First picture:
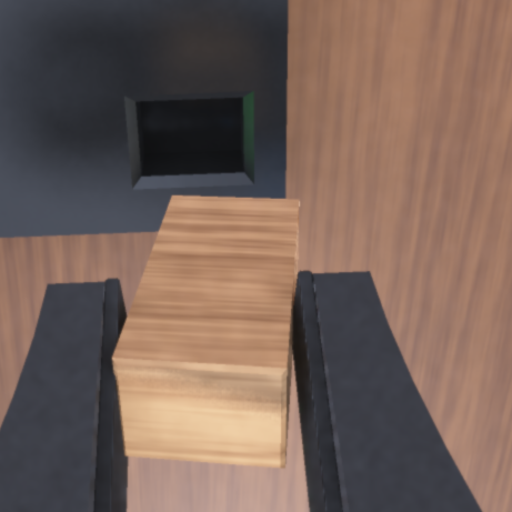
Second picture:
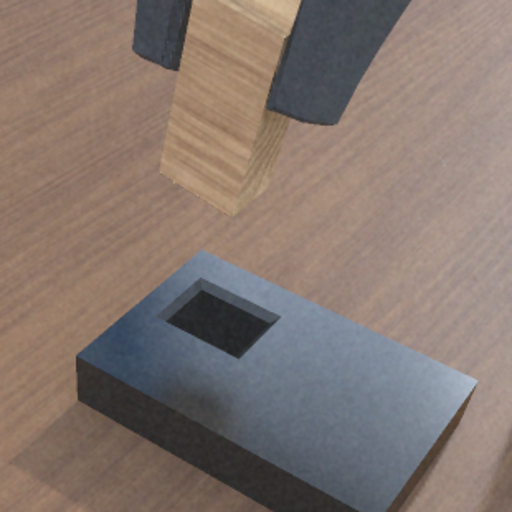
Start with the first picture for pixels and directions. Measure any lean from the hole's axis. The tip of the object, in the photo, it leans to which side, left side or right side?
right
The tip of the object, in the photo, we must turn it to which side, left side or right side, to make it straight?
left
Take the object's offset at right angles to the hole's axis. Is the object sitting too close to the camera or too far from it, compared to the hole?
Too far
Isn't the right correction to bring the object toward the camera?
Yes
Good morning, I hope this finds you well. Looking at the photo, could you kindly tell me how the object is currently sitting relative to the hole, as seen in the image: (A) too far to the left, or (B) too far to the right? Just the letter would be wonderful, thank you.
B
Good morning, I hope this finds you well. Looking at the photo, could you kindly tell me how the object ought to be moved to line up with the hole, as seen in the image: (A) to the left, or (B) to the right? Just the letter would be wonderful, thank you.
A
